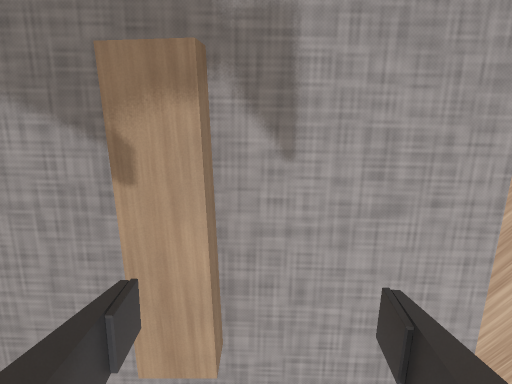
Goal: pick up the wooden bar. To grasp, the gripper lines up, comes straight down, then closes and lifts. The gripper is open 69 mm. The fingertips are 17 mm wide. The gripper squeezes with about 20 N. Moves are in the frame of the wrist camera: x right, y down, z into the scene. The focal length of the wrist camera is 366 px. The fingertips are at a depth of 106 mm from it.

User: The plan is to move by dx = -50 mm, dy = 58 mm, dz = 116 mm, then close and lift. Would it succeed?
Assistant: Yes

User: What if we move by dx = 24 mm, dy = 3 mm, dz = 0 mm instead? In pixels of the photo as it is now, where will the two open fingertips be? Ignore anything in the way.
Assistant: (221, 315) and (460, 323)

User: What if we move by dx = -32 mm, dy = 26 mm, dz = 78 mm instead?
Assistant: (125, 309) and (262, 314)

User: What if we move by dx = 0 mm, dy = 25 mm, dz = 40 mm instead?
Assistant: (171, 335) and (344, 342)

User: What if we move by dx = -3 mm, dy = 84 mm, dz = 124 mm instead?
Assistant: (198, 376) and (308, 381)

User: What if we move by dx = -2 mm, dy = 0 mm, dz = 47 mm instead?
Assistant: (170, 269) and (335, 275)
